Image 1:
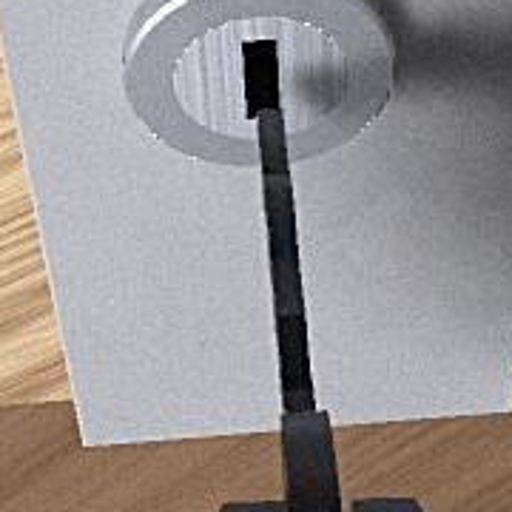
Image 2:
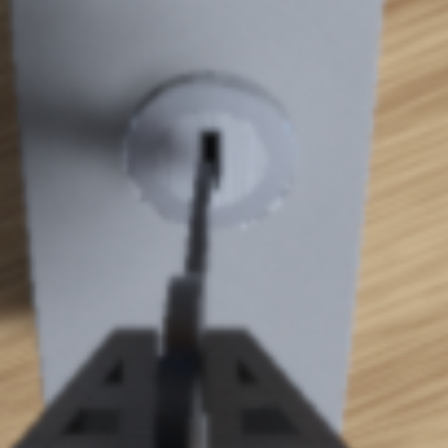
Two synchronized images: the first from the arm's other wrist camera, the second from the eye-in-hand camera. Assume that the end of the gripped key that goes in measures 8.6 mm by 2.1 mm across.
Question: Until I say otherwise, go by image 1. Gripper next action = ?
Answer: It's lined up and straight, so slide it straight in.
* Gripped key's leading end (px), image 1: (269, 120)
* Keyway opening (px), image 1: (261, 79)
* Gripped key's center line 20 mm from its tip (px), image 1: (289, 317)
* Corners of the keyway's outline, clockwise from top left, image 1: (241, 41), (277, 38), (280, 116), (246, 118)
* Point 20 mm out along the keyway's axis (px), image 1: (279, 269)
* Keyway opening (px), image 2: (210, 160)
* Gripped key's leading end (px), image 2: (205, 178)
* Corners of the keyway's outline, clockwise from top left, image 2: (199, 128), (221, 129), (220, 190), (198, 189)
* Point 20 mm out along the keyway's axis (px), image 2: (202, 247)
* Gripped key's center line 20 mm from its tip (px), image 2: (196, 269)
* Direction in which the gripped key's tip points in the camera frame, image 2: [0.07, -0.51, 0.86]
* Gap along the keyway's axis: 5 mm
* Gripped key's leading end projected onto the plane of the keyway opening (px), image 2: (207, 160)
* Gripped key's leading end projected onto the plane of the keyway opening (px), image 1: (265, 79)
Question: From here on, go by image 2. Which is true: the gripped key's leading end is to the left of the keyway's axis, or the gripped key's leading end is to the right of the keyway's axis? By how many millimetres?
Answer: 0 mm
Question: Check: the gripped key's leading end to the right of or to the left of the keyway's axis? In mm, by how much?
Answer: 0 mm
